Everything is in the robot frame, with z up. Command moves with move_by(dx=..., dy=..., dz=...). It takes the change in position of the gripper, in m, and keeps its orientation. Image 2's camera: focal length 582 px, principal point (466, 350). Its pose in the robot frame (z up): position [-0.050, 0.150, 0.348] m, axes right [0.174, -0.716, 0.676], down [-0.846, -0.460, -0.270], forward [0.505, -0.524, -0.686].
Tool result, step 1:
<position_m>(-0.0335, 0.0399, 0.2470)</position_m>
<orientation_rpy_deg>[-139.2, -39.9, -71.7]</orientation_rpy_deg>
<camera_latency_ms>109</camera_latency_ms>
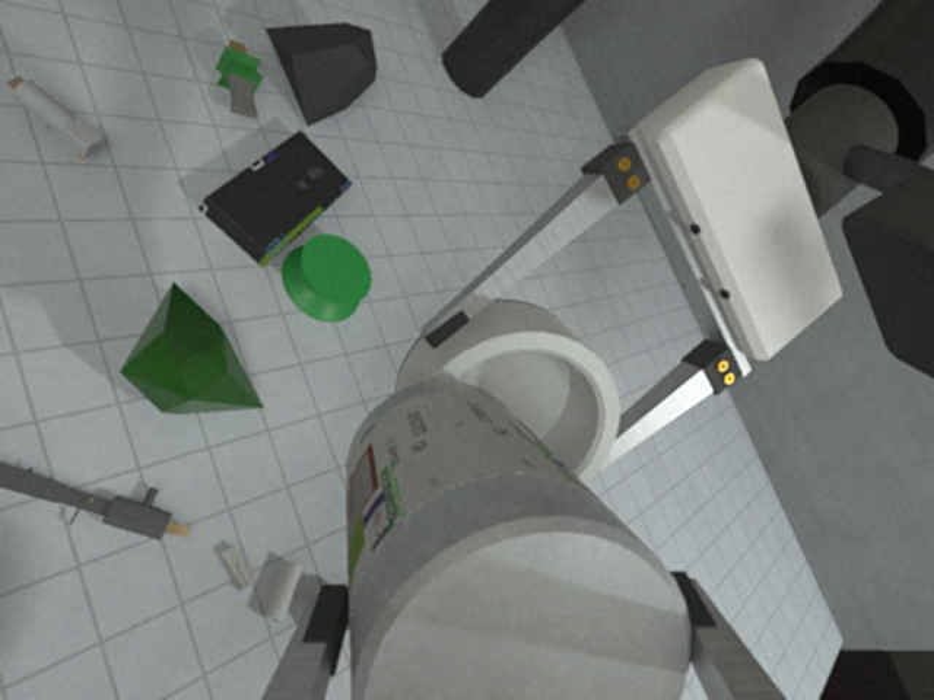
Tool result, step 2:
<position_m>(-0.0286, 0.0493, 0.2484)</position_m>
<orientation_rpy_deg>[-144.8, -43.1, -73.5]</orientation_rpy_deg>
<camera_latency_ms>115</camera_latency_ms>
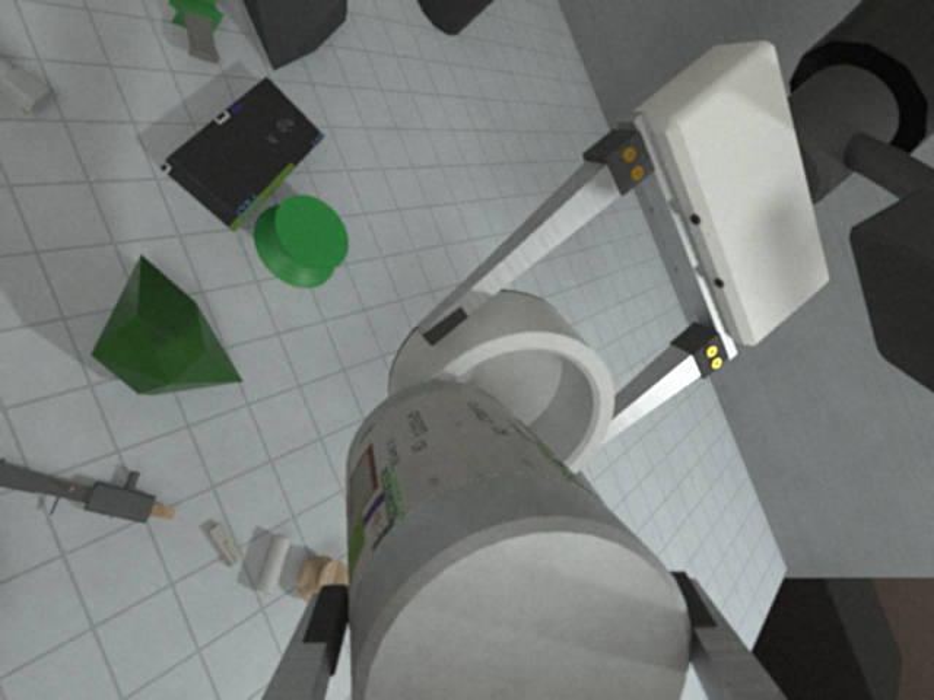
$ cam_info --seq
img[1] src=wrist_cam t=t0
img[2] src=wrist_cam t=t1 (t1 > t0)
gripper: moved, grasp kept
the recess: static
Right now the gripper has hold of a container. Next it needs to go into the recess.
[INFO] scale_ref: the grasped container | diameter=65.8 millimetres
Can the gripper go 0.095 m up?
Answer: move_by(dx=0.0000, dy=0.0000, dz=0.0950)

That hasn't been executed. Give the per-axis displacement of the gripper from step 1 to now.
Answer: (0.0049, 0.0094, 0.0014)

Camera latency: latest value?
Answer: 115 ms

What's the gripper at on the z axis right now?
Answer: 0.2484 m
